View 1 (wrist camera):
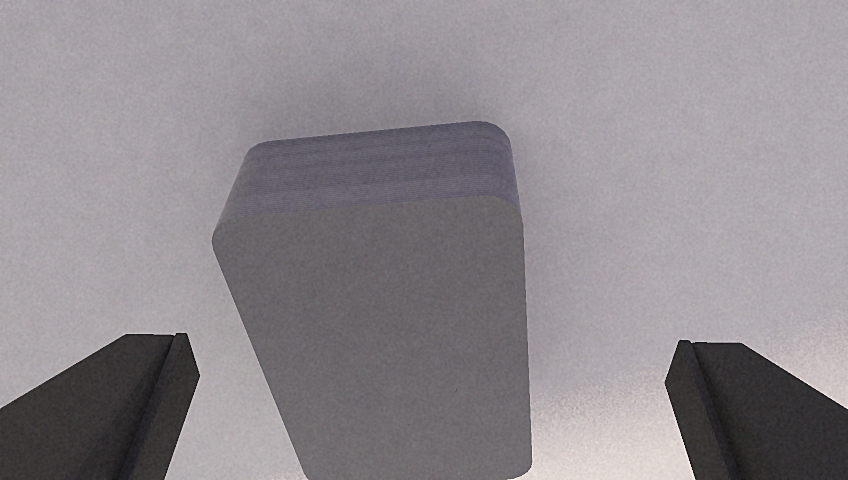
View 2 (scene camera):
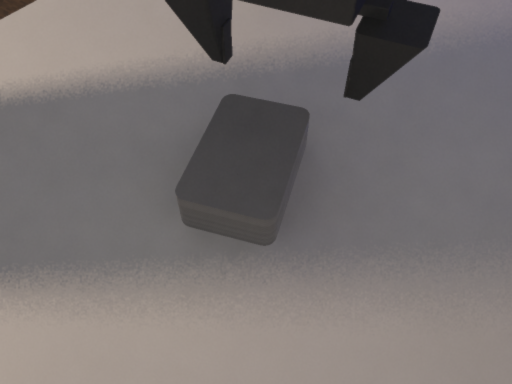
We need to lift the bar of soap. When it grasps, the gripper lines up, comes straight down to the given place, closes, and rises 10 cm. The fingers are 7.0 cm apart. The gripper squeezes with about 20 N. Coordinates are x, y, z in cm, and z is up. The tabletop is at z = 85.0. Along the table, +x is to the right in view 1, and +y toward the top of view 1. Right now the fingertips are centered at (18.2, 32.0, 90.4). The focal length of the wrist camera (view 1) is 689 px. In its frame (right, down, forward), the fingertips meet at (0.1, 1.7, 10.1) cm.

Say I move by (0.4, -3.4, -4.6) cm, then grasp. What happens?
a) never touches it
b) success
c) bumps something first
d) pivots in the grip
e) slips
c
